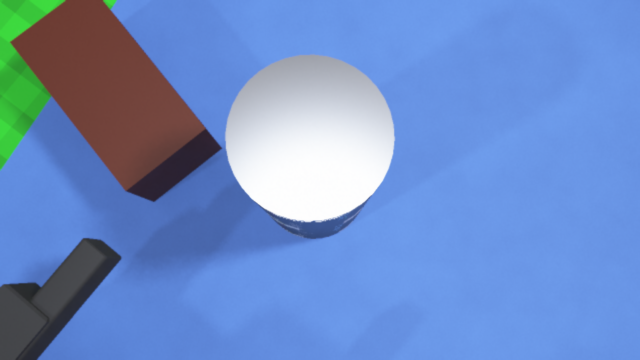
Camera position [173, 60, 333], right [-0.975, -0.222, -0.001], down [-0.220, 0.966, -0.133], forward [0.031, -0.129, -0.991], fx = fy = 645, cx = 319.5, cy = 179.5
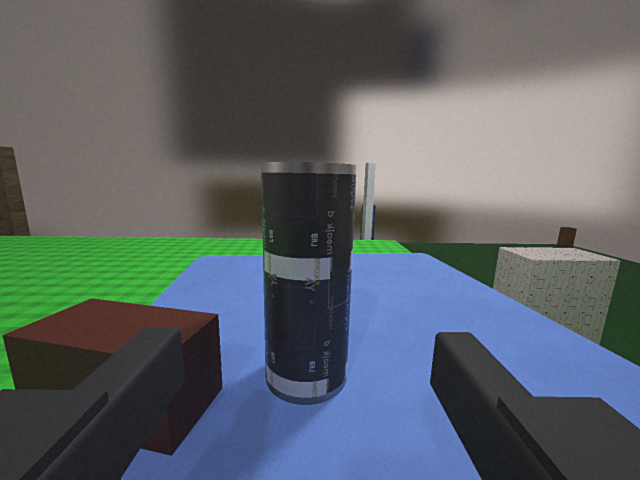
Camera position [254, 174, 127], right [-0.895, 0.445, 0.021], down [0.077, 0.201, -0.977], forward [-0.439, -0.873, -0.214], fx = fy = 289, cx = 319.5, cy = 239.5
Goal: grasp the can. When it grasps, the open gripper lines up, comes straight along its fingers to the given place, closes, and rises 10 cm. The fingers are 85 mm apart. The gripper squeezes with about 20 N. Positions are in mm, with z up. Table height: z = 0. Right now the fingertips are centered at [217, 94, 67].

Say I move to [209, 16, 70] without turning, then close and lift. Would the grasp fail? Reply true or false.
true
